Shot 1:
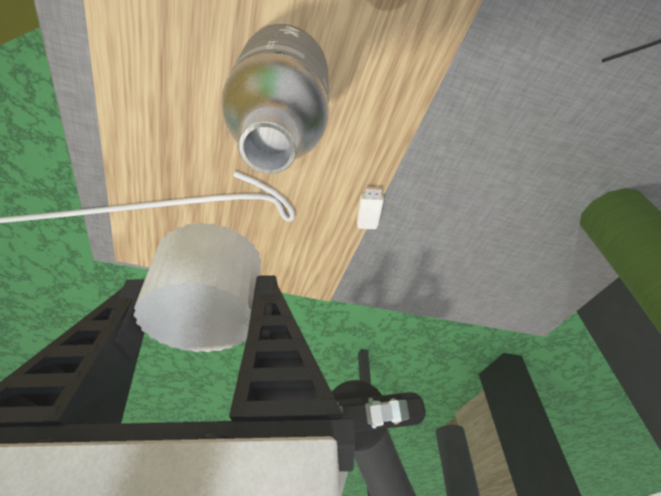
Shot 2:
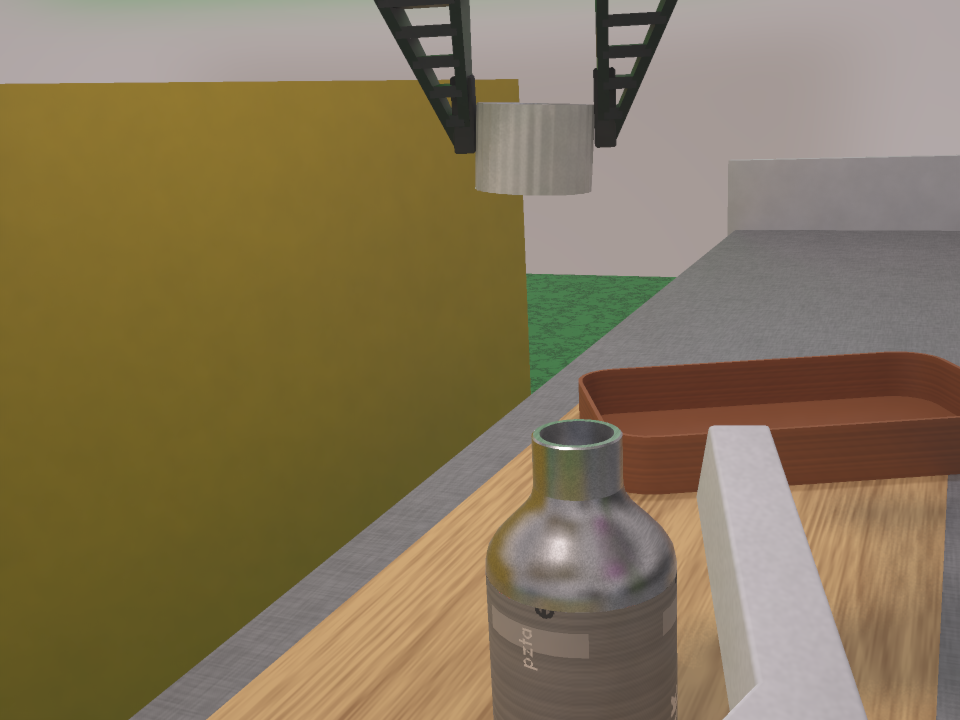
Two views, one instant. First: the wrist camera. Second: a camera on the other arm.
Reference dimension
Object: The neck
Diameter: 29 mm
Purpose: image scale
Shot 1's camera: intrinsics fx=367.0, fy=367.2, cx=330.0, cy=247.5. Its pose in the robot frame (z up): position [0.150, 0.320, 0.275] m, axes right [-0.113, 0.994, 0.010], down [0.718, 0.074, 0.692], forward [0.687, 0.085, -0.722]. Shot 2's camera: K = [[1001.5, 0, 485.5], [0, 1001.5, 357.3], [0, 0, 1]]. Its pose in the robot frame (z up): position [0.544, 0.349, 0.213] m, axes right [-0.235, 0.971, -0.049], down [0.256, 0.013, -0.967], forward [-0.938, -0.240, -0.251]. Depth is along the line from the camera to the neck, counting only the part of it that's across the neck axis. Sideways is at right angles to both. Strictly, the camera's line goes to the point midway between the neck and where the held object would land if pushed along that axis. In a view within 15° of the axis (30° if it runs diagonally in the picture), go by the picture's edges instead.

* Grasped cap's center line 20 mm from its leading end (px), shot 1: (200, 307)
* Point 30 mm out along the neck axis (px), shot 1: (259, 183)
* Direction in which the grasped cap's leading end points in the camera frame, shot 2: [-0.02, 0.97, 0.26]
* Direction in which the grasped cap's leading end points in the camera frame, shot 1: [-0.08, -0.69, 0.72]
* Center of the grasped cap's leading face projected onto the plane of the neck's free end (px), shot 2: (542, 433)
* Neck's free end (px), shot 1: (267, 149)
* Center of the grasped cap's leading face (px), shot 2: (533, 189)
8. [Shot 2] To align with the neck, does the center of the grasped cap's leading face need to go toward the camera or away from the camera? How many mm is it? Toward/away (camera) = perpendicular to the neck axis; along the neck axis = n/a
Toward, 0.4 mm
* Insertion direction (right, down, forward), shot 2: [0.05, 0.97, 0.25]
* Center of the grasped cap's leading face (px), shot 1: (210, 261)
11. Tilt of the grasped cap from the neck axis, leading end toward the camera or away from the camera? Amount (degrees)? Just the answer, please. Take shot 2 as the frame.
0°
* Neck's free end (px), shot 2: (576, 432)
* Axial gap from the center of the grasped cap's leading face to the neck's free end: 77.1 mm
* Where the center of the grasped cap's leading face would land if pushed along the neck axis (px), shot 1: (245, 150)
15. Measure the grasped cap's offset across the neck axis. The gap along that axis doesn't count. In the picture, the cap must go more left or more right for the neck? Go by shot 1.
More right
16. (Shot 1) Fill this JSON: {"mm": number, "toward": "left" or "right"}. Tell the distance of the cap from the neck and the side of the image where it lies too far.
{"mm": 10.1, "toward": "left"}
